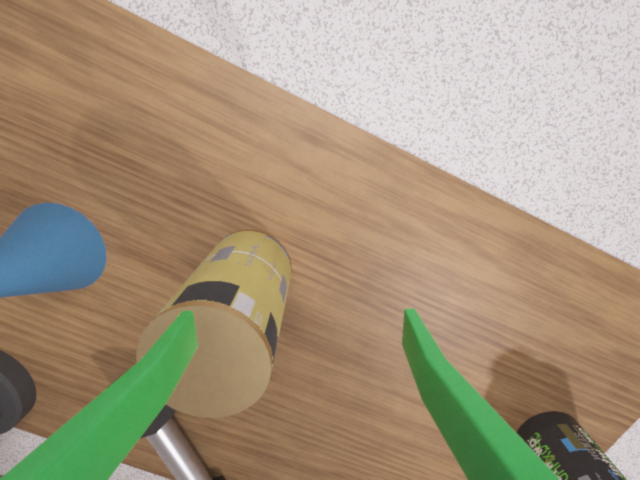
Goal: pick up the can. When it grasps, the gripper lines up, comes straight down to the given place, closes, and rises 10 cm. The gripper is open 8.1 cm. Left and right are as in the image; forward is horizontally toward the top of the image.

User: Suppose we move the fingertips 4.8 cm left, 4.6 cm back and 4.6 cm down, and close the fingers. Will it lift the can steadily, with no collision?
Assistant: Yes

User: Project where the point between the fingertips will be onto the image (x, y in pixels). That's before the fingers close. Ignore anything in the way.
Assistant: (220, 354)
